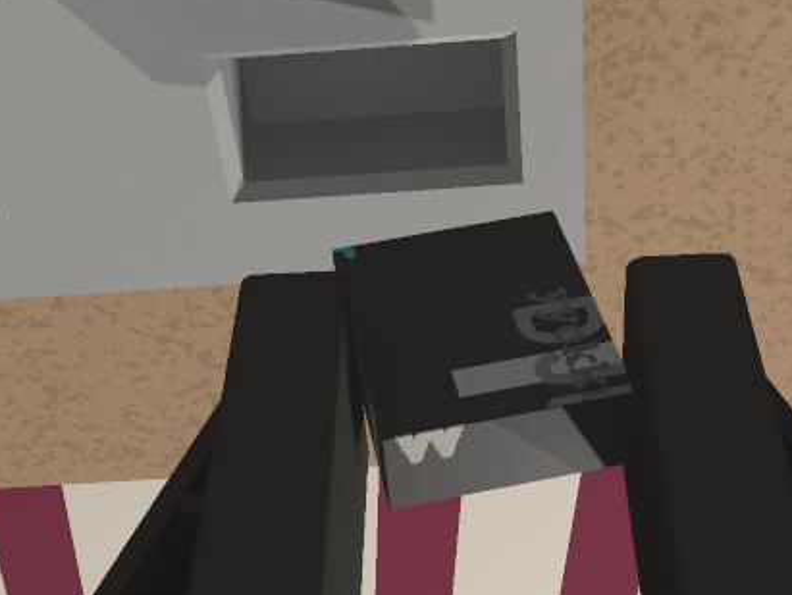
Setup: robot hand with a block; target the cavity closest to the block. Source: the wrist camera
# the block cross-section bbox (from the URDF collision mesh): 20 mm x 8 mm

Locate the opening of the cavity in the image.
[366, 121]
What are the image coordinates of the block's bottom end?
[445, 264]
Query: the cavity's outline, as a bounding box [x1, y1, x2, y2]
[216, 46, 508, 190]
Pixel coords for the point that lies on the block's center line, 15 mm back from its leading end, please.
[483, 373]
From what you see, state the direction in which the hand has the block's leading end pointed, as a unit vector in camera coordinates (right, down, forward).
[-0.20, -0.67, 0.72]
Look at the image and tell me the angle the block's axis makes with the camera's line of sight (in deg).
39
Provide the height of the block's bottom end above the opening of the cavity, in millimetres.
14
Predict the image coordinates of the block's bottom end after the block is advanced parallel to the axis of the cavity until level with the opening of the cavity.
[444, 173]
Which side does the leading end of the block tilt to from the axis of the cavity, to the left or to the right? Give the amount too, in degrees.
12° left
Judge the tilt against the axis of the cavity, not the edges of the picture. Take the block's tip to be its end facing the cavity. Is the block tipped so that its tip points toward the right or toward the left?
Its tip points toward the left.
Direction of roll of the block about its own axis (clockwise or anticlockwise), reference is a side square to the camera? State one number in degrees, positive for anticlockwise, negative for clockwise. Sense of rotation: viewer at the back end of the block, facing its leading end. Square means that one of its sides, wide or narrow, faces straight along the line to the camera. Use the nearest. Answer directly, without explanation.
-12
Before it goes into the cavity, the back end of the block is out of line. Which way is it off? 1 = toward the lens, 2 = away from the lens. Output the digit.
1
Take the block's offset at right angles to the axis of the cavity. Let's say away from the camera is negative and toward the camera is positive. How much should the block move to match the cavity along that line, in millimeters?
+6 mm
